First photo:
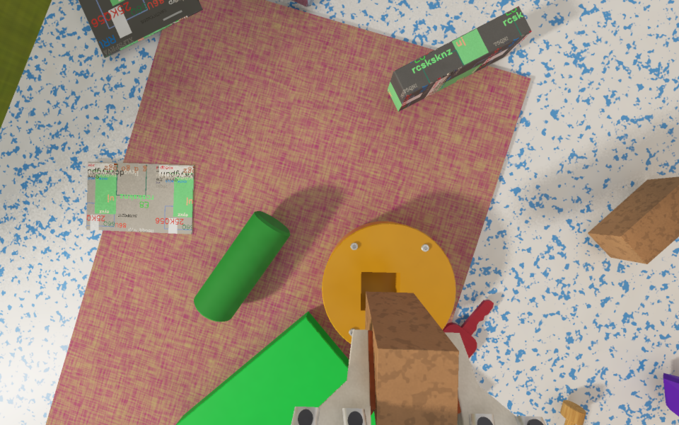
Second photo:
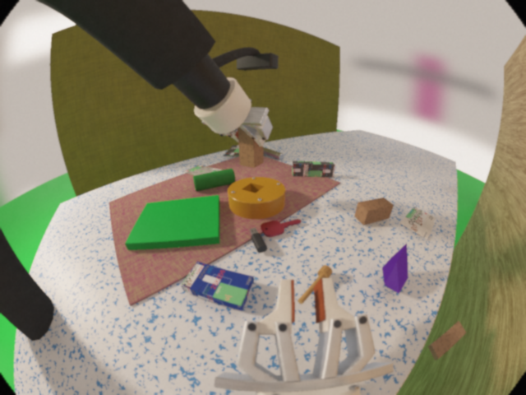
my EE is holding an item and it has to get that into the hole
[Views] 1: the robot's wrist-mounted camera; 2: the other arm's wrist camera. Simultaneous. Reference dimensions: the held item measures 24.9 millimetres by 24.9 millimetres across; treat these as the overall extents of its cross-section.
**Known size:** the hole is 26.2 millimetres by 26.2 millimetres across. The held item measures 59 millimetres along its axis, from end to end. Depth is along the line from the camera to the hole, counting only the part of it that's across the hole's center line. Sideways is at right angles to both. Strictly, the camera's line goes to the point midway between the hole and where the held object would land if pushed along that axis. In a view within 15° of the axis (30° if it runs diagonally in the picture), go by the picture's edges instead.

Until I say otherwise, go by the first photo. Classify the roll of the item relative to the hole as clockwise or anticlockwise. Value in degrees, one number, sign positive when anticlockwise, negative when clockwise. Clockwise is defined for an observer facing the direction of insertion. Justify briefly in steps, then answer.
Across its tip, its midline runs from (365, 315) to (412, 316)
Matched to the hole, that would run from (365, 315) to (412, 316)
So it's rolled about 0°
=> 0
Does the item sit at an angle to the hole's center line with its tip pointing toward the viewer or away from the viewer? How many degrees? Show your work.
If it were straight, the item would be seen about 23° from end-on
It's seen about 23° from end-on
Its back end leans 23 - 23 = 0°
=> 0°
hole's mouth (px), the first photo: (380, 291)
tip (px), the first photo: (389, 315)
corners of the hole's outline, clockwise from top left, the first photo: (361, 271), (400, 272), (399, 311), (360, 310)
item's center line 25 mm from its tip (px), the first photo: (397, 338)
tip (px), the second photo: (251, 164)
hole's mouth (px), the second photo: (253, 187)
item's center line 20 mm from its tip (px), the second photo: (251, 151)
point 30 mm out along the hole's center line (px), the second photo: (252, 169)
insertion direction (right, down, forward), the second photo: [0.02, 0.87, 0.50]
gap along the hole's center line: 39.5 mm
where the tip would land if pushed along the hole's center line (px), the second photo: (252, 187)
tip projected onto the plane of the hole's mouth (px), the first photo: (380, 292)
